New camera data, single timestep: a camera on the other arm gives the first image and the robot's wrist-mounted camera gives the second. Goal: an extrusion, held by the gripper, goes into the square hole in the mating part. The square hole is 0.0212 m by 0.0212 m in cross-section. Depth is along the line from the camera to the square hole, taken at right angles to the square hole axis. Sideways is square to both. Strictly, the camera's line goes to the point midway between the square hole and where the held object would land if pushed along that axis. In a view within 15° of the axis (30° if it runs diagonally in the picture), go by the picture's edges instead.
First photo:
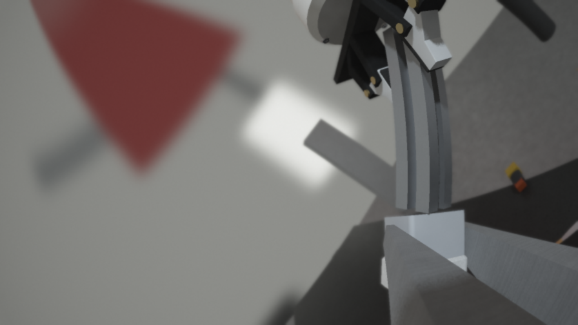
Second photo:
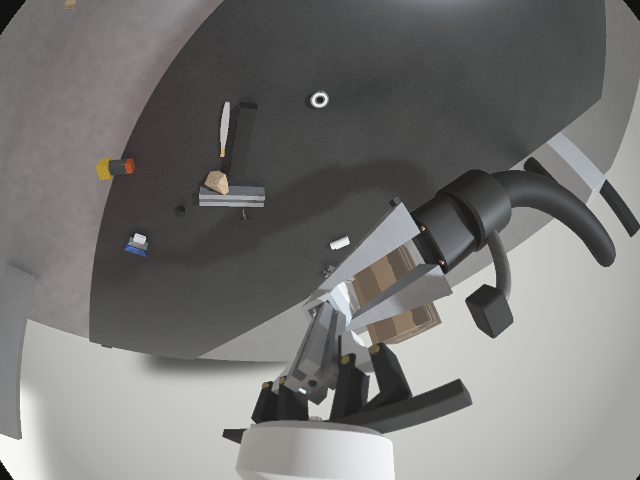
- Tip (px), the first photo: (423, 207)
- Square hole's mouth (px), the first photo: (422, 214)
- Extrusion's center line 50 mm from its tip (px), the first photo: (420, 102)
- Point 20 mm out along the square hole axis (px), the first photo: (420, 174)
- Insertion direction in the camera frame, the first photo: [-0.01, 0.97, -0.25]
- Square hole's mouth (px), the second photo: (324, 316)
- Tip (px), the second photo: (328, 317)
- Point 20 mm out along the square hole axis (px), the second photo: (316, 327)
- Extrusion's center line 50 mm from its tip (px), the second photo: (321, 345)
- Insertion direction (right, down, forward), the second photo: [0.30, -0.17, 0.94]
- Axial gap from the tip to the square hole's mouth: 3.3 mm
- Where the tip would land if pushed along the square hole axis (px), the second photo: (329, 315)
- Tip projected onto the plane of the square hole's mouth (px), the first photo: (424, 214)
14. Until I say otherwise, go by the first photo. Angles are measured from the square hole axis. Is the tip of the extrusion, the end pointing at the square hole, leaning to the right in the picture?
No
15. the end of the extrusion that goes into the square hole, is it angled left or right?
left
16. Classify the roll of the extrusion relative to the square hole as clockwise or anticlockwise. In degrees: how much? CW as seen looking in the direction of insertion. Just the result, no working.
Anticlockwise, 22°
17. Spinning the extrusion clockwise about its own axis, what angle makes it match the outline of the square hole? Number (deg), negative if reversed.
+22
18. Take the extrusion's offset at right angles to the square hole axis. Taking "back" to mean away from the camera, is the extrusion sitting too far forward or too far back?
too far forward
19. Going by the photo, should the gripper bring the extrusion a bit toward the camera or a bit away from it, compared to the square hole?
A bit away from the camera, 4.9 mm.
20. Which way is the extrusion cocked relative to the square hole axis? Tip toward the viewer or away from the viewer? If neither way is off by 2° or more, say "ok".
Away
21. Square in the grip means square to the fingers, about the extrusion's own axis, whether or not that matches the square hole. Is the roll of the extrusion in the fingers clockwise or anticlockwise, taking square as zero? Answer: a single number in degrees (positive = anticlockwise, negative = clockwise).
+22
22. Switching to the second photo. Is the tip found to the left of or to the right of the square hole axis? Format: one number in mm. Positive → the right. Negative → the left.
+3.8
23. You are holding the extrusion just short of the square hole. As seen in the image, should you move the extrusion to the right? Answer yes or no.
No
